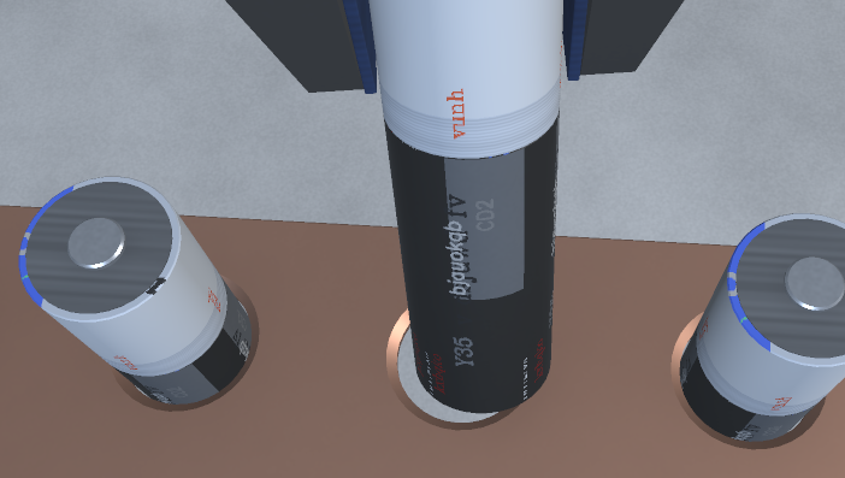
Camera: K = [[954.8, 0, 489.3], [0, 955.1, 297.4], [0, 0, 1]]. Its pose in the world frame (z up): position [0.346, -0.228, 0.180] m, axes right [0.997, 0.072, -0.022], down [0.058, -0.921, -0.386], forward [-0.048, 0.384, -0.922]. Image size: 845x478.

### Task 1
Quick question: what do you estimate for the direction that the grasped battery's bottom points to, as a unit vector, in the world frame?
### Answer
[0.03, -0.35, -0.94]

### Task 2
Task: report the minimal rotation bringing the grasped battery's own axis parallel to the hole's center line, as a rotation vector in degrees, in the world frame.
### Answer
[21, 2, 0]

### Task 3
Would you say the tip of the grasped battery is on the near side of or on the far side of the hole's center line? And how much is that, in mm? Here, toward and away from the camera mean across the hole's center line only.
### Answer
2.8 mm to the near side

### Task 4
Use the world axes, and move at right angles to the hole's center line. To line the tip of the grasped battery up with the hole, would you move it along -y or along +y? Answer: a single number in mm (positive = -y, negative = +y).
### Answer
-2.1

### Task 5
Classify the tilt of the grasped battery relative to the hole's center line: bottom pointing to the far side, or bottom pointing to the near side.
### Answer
near side

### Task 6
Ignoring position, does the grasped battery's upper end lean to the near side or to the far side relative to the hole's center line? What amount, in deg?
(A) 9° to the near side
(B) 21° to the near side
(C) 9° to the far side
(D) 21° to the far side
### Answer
D

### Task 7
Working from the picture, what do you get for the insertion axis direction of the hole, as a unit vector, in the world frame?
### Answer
[0.00, 0.00, -1.00]

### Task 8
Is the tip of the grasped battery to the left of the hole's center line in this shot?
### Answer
no

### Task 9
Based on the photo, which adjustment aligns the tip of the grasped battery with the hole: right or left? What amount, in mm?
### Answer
3.1 mm left

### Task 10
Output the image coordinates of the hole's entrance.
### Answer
x=462, y=355

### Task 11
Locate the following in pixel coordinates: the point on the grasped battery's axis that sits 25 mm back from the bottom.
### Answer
x=477, y=242

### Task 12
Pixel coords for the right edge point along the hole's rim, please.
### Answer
x=528, y=347

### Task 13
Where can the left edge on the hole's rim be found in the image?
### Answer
x=396, y=363

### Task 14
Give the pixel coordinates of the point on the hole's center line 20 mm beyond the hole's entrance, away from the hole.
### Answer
x=455, y=308

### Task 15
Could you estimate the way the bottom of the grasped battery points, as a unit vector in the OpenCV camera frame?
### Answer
[0.02, 0.69, 0.73]

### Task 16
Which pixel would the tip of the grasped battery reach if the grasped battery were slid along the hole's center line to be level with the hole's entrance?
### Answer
x=483, y=369

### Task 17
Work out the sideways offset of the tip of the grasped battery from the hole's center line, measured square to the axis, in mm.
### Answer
4.2
